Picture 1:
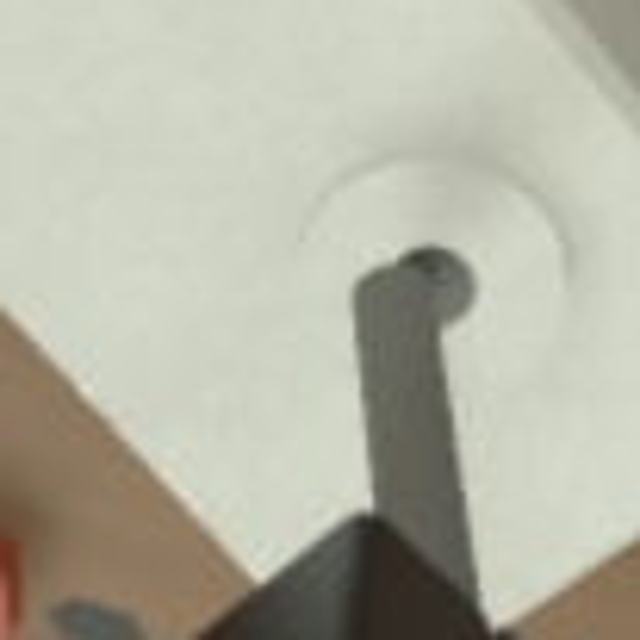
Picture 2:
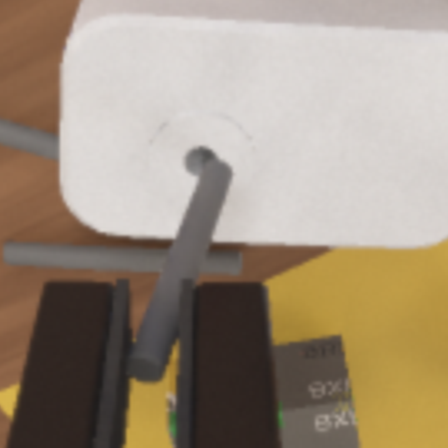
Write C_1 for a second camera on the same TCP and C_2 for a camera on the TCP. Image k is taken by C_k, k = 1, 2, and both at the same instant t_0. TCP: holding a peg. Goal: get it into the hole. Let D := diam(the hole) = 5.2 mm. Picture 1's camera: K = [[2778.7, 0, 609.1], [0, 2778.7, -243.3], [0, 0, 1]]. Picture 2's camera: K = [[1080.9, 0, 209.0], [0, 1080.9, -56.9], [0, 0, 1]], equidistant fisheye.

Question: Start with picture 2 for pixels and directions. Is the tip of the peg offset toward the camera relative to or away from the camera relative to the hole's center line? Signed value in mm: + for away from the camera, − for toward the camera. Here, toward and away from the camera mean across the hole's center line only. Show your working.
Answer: Picture 2: tip at (218, 171), hole at (201, 162)
Picture 1: tip at (391, 292), hole at (431, 287)
Let g be the gap along the axis, d the offset away from picture 2's camera, and s the offset to the right in picture 2
s ≈ 2.4 mm
In picture 2 it looks 1.3 mm out along the axis: 0.47 g + 0.88 d - 0.01 s = 1.3
In picture 1 it looks 0.5 mm out along the axis: 0.46 g - 0.67 d - 0.58 s = 0.5
Solving: g = 3.5 mm, d = -0.4 mm
Final answer: -0.4
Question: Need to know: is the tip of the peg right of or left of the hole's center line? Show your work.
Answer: Tip at (218, 171), hole at (201, 162)
Gap along the axis ≈ 3.7 mm
Pushed straight in, it lands at (217, 159)
Its miss has a component of 16.5 px right
Scale that way ≈ 6.79 px/mm
Offset = 16.5 / 6.79 = 2.4 mm
Final answer: Right
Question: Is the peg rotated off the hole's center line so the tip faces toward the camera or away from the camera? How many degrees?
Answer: Toward, 2°
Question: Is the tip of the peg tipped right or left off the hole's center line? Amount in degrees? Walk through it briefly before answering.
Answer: Tip at (218, 171)
30 mm back along its center line: (173, 293)
If it were straight, that would be at (219, 289)
The difference has a component of 46.7 px left
At about 8.34 px/mm, that's 46.7 / 8.34 = 5.6 mm
Its back end leans asin(5.6 / 30) = 11° that way, so its tip points right
Final answer: Right, 11°
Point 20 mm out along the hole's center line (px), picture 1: (406, 476)
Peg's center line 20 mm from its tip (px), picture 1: (422, 528)
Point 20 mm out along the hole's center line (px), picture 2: (200, 233)
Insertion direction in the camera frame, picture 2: [0.00, -0.28, 0.96]
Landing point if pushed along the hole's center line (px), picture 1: (396, 262)
